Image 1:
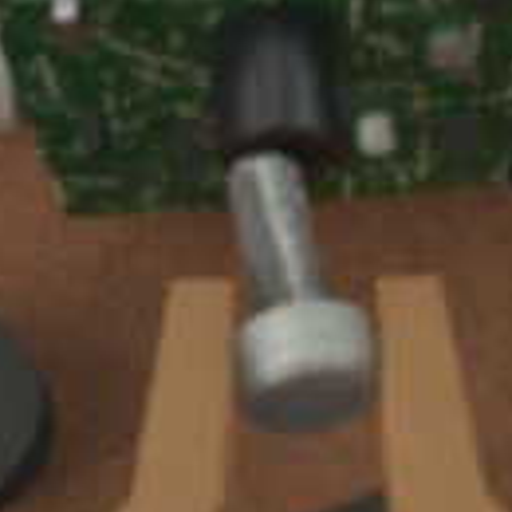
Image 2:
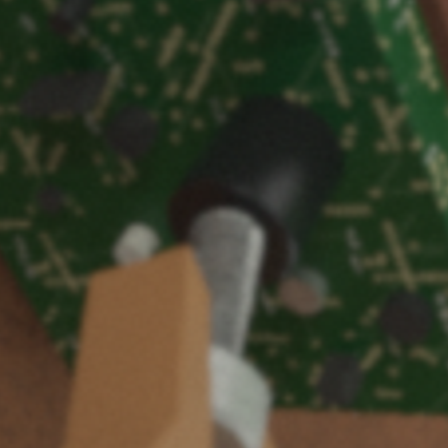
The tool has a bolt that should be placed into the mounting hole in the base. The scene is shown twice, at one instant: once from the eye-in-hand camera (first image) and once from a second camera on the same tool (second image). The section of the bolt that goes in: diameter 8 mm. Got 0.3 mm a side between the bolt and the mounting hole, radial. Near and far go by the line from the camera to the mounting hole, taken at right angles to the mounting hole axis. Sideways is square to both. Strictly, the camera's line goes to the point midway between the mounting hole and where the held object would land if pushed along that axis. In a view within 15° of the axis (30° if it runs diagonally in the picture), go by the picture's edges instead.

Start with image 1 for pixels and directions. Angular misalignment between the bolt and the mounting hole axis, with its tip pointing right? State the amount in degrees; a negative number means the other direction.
-7
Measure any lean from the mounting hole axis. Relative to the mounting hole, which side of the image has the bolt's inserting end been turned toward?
Left
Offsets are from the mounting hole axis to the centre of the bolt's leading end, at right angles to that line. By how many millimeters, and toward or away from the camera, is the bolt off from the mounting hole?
2.4 mm toward the camera.
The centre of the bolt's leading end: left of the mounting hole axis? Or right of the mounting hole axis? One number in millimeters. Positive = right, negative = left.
-2.6
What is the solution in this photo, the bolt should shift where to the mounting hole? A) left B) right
B
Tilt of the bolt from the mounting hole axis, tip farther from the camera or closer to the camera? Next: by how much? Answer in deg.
farther, 13°
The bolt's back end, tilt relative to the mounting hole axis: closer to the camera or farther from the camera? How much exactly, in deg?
closer, 13°
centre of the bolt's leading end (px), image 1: (262, 175)
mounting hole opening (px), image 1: (284, 158)
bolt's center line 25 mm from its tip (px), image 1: (306, 367)
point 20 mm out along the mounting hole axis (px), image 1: (298, 325)
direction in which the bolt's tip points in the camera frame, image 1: [-0.21, -0.69, 0.70]
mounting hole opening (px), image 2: (228, 236)
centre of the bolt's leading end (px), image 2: (227, 235)
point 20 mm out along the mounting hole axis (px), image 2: (150, 362)
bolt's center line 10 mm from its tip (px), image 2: (212, 303)
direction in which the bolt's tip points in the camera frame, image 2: [0.18, -0.76, 0.62]
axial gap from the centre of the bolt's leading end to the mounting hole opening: 2.9 mm
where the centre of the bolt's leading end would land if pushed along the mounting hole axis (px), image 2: (238, 217)
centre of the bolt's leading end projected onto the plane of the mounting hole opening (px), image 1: (260, 151)
